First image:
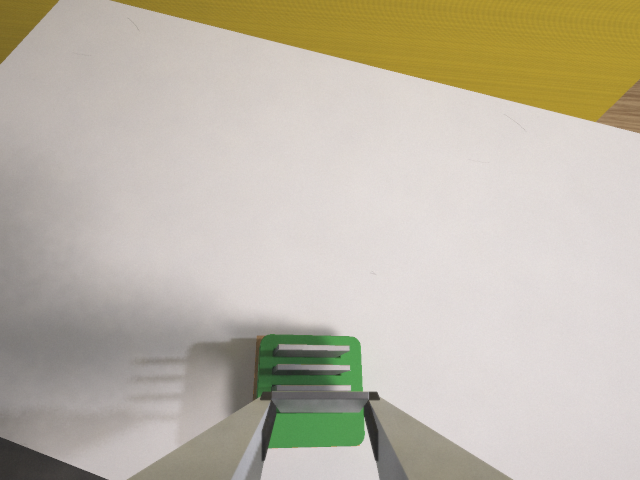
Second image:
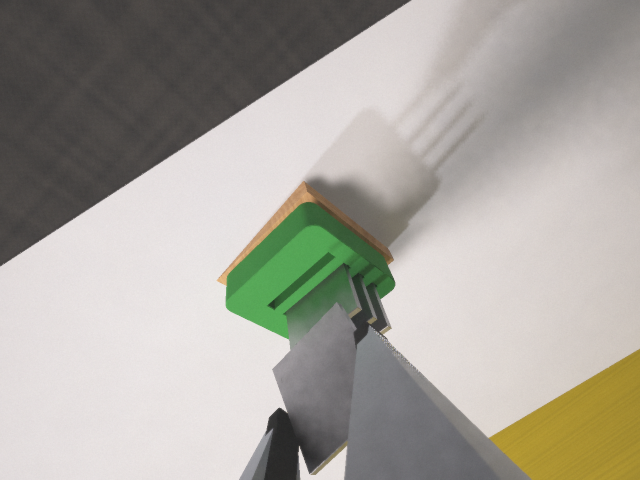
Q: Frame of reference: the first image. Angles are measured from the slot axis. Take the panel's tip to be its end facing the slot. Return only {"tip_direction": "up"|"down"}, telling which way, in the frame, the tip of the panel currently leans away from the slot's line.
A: {"tip_direction": "down"}

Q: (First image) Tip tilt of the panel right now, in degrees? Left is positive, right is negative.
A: -11°

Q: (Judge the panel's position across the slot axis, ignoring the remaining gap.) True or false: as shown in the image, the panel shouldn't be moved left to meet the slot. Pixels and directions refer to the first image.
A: False

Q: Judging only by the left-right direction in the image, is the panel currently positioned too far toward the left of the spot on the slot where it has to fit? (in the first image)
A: No
